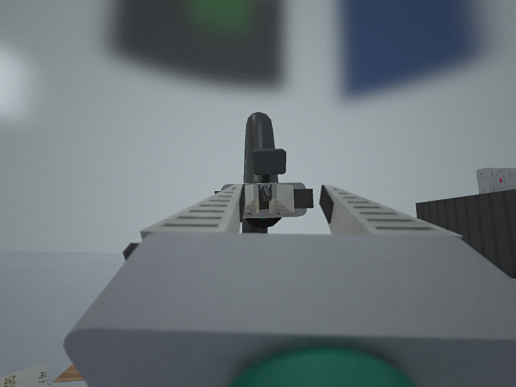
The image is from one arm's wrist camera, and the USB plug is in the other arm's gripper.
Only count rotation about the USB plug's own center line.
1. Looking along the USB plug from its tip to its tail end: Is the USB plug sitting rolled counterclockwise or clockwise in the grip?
Counterclockwise
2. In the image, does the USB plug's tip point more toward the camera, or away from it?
Toward
